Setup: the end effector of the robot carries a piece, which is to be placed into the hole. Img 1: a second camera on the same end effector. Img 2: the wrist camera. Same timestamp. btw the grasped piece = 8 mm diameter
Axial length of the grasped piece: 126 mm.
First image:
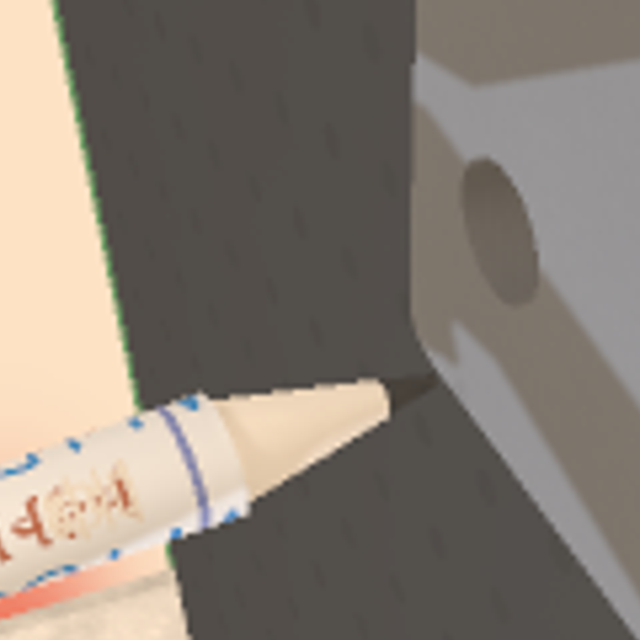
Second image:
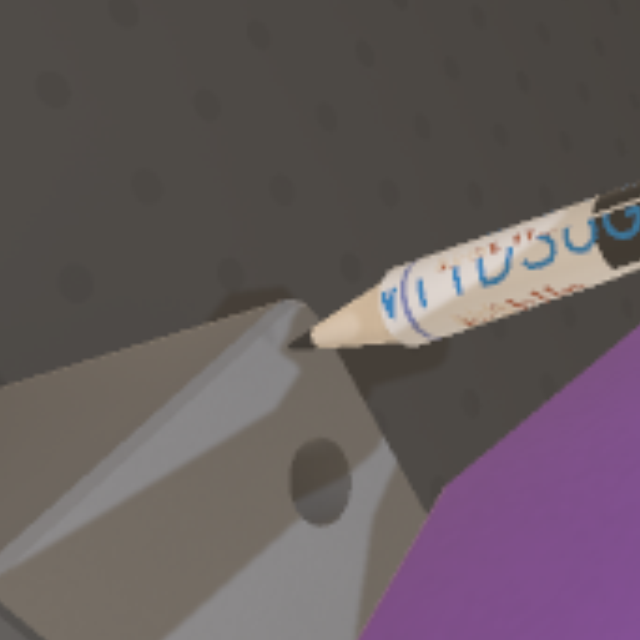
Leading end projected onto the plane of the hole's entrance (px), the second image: (278, 350)
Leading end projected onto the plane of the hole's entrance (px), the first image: (460, 372)
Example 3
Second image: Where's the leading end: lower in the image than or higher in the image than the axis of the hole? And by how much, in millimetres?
Higher, 13.6 mm
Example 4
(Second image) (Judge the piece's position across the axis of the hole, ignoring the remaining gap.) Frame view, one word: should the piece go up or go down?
down
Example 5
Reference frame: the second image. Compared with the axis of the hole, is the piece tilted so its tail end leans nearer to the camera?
Yes
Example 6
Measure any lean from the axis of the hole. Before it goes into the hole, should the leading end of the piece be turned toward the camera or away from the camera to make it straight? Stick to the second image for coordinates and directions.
toward
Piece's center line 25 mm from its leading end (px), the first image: (40, 517)
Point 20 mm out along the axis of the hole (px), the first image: (141, 345)
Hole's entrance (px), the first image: (499, 232)
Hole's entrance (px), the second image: (321, 481)
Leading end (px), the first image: (435, 380)
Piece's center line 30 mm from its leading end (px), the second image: (557, 254)
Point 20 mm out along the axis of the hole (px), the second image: (501, 428)
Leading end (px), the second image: (291, 346)
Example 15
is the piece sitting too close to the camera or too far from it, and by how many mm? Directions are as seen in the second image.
too close to the camera, 2.4 mm
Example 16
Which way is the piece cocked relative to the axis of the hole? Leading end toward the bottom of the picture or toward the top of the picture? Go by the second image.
Down
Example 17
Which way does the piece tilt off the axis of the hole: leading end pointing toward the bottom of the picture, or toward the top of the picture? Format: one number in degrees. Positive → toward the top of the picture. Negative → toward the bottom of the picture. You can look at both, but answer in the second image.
-2.0
